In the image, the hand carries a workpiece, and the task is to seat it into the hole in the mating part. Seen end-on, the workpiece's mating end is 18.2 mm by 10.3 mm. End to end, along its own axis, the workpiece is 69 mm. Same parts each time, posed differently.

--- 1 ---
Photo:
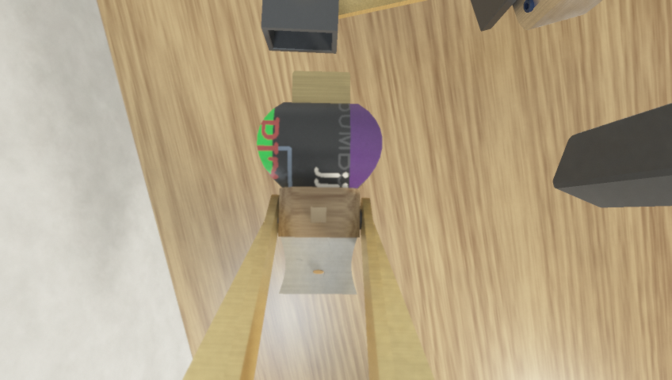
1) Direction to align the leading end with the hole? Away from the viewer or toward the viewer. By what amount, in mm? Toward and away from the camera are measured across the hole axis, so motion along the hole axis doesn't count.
4 mm away

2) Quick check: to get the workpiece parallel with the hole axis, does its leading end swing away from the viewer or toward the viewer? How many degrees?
2° toward

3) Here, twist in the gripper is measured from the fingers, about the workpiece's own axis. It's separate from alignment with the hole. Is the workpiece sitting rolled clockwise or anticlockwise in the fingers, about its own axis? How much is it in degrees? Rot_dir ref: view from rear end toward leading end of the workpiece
0°
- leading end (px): [321, 77]
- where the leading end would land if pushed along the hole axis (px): [323, 37]

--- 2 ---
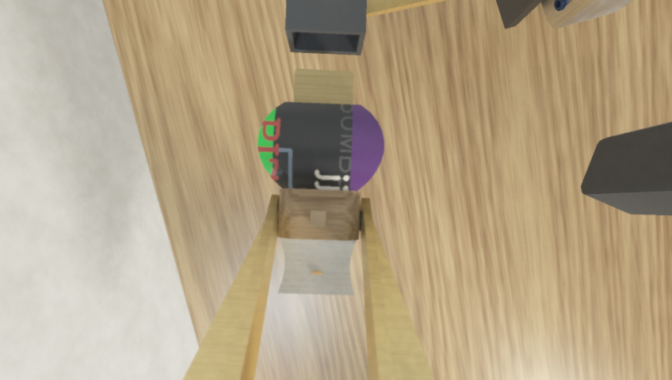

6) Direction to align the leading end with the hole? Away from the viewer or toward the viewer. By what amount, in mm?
0 mm

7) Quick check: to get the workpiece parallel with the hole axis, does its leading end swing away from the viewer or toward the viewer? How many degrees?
0°

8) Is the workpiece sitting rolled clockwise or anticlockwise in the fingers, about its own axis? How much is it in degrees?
0°
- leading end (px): [324, 75]
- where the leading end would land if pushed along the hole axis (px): [325, 43]

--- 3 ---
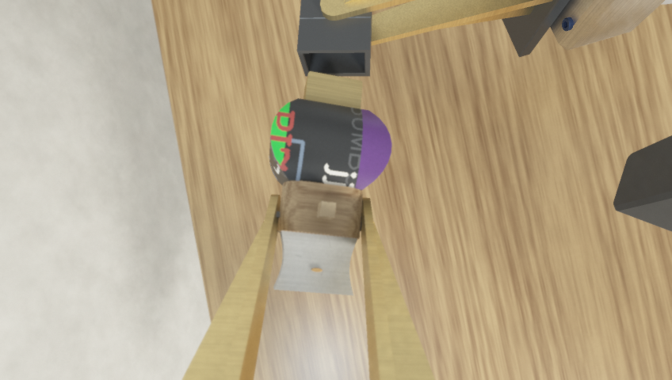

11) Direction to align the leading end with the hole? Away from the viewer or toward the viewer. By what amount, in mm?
3 mm away

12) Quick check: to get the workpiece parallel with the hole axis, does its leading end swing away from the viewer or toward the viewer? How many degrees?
1° away

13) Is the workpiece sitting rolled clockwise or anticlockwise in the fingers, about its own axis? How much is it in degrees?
10° clockwise
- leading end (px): [333, 82]
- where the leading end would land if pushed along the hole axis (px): [334, 59]

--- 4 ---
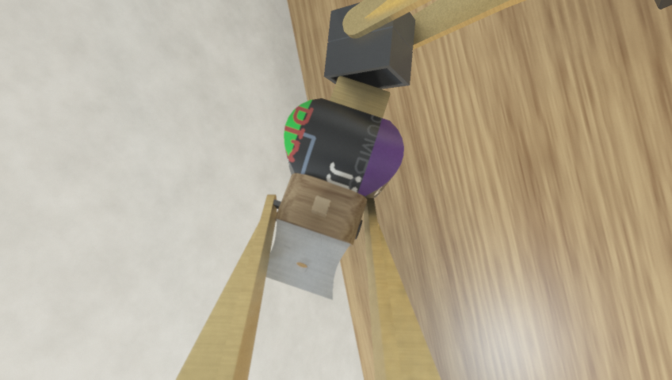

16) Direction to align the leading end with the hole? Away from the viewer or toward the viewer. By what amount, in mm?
2 mm toward

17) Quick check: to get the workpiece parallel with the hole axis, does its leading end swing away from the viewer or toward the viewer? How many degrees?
10° toward

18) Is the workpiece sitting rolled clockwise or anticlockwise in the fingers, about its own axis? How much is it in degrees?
2° clockwise
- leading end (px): [363, 91]
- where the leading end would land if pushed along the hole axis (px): [363, 83]

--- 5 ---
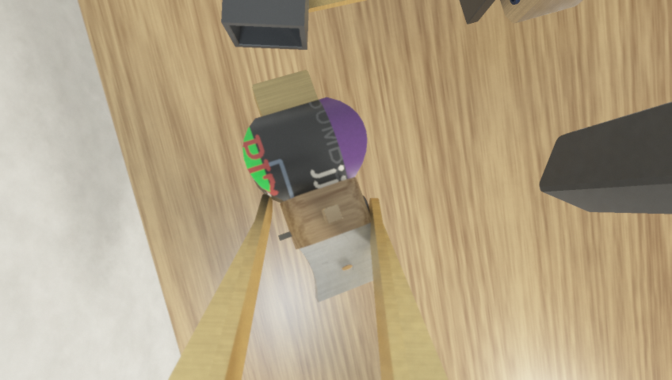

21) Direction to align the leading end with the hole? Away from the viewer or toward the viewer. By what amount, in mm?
3 mm toward

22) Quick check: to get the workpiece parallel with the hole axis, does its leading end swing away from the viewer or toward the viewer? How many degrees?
5° toward

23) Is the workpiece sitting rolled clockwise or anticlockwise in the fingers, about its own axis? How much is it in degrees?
7° clockwise
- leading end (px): [279, 83]
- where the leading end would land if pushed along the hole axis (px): [281, 42]

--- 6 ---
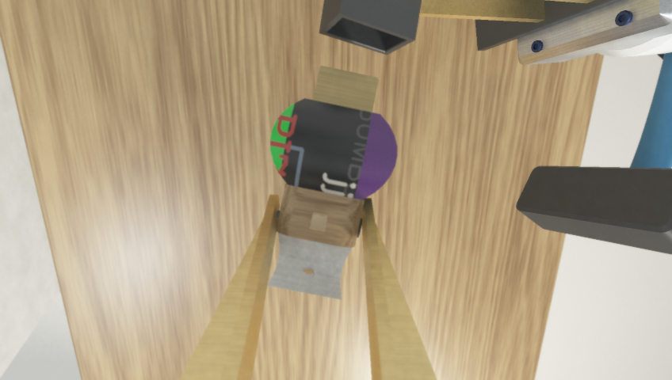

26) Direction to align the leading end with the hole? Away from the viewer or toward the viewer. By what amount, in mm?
5 mm toward

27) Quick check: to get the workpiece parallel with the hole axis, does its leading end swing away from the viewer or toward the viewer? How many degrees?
0°

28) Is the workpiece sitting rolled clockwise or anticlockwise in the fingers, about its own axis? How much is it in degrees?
0°
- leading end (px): [348, 76]
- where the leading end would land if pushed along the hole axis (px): [354, 41]

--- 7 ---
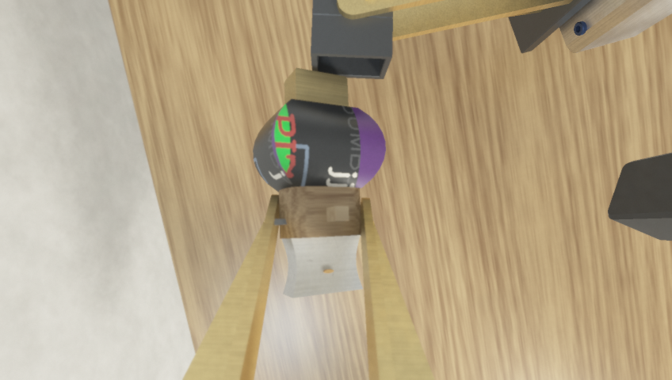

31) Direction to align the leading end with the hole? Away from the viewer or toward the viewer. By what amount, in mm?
4 mm toward

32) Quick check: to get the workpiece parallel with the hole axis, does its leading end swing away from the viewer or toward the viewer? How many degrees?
0°

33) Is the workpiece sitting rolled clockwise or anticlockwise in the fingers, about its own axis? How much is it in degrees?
26° clockwise
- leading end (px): [315, 78]
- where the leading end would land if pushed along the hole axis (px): [315, 71]
